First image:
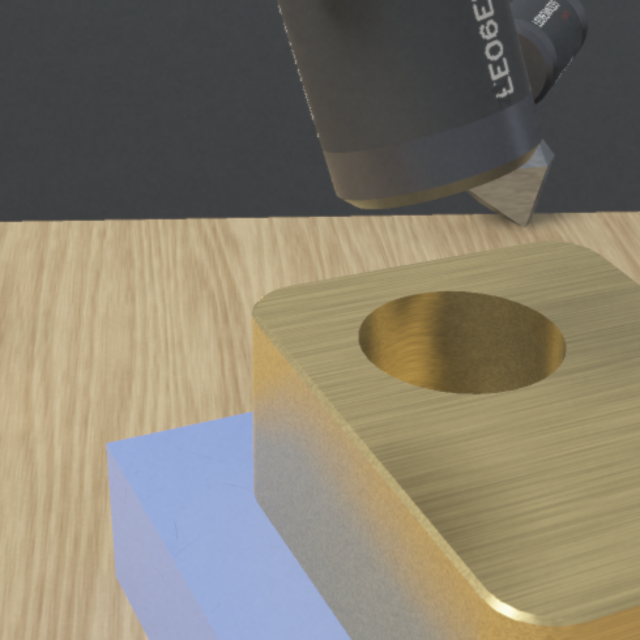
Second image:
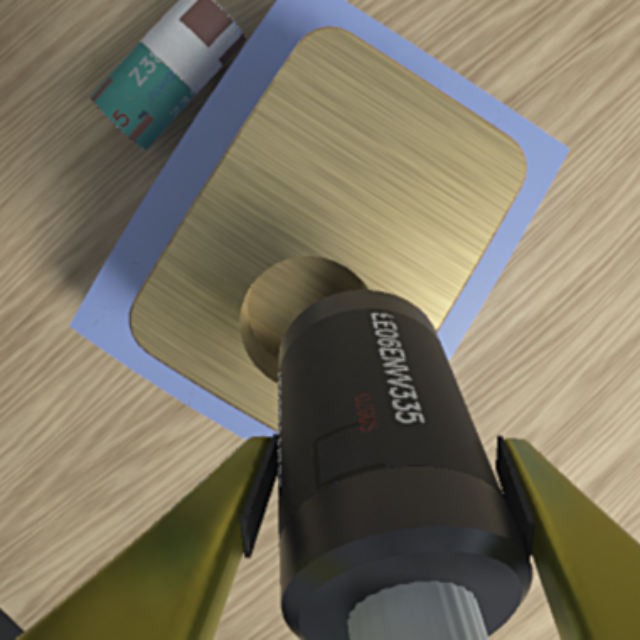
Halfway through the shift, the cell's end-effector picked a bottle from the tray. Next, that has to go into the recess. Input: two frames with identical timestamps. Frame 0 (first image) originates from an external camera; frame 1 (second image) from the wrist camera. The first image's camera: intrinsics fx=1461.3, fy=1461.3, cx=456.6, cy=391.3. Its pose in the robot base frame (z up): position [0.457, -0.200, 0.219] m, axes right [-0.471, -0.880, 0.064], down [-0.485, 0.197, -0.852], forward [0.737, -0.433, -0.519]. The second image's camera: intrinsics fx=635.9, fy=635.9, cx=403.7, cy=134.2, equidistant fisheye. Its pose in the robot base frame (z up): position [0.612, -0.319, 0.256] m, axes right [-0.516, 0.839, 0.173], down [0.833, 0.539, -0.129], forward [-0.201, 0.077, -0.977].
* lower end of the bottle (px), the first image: (442, 177)
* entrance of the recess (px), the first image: (462, 339)
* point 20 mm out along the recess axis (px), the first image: (471, 225)
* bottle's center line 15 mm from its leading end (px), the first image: (414, 75)
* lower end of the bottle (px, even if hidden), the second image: (359, 354)
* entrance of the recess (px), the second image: (309, 325)
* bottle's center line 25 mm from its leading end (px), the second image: (375, 439)
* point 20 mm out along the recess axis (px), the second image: (312, 341)
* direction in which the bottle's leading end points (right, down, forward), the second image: [-0.16, -0.25, 0.96]
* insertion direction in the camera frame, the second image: [-0.17, 0.13, 0.98]
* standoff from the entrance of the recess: 30.6 mm
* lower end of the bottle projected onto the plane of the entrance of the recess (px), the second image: (346, 327)
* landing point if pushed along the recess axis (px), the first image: (430, 360)
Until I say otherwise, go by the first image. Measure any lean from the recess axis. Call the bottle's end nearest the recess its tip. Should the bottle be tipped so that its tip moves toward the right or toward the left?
Its tip should move toward the left.
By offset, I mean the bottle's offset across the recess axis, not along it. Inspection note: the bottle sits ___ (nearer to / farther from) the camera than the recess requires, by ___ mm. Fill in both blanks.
Nearer to, 7.3 mm
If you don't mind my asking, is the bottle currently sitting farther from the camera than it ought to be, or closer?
closer
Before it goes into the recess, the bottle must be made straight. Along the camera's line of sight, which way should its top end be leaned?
Toward the camera
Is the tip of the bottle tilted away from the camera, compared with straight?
No
